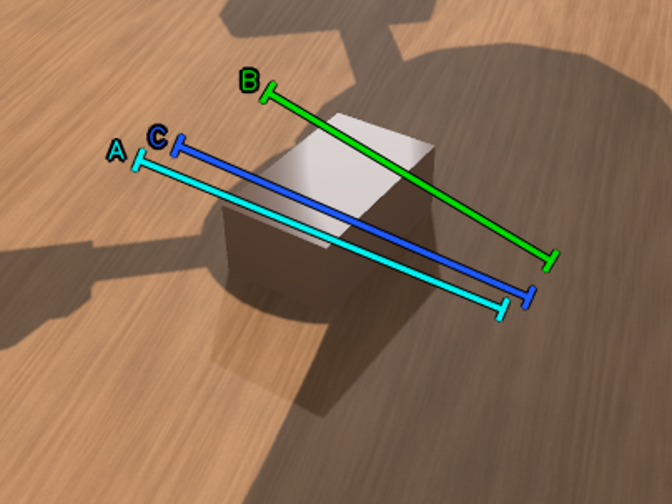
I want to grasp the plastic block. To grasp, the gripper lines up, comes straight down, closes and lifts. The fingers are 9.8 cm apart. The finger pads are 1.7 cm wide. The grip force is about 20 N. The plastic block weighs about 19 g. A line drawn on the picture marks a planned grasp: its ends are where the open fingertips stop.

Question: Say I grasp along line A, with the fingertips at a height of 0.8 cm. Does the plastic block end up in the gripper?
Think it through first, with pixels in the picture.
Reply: Open fingertips: (138, 160) and (502, 309)
Way in: clear.
The fingers overlap it by 1.0 cm from their tips.
Width at the pads: 2.6 cm
Once gripped, the pads press on it head-on.
Weight: about 19 g
Center of mass: (333, 207), 0.9 cm horizontally from the middle of where it's gripped
The pads can hold that.
Answer: Yes
